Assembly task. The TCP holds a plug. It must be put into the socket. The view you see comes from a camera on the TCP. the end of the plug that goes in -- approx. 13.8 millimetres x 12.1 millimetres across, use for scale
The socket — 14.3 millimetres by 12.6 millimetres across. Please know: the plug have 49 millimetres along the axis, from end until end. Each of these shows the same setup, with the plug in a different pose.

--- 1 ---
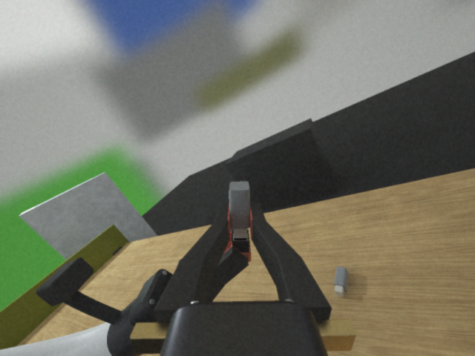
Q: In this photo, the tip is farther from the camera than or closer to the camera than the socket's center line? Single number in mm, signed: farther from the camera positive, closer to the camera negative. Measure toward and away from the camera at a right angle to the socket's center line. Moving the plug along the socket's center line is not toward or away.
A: 0.0

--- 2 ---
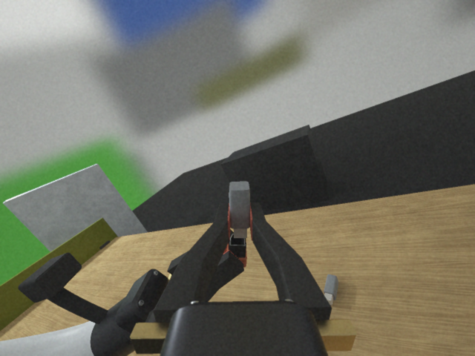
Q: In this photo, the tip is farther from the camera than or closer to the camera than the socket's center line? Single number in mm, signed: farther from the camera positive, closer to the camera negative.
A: 3.9

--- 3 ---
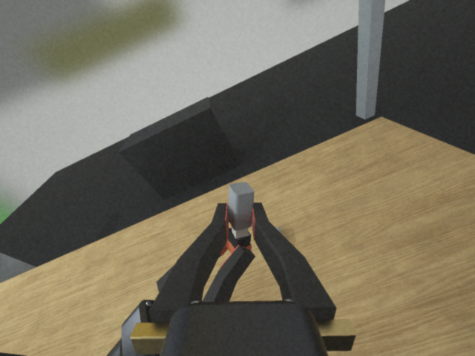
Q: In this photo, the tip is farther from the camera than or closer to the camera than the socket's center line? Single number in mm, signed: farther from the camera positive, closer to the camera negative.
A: -1.6

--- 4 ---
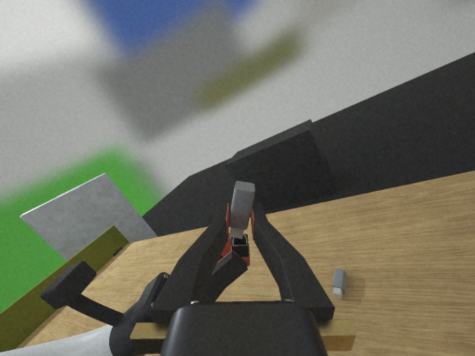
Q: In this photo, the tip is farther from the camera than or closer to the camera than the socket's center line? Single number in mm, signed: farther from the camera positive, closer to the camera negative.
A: -1.8

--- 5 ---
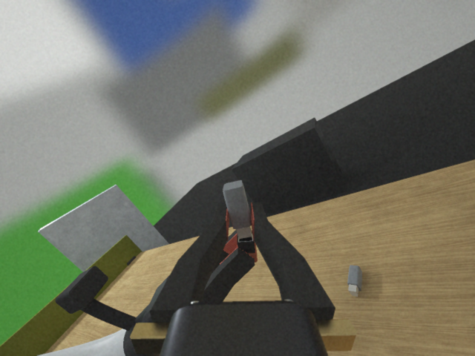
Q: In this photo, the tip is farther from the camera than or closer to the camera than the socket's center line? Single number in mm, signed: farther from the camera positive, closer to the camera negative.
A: -3.8

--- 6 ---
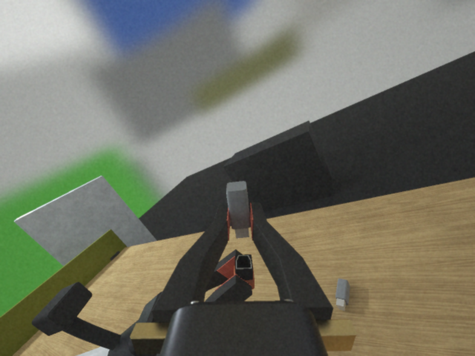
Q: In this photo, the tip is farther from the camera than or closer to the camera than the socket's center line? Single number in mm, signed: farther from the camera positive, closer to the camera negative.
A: 12.4
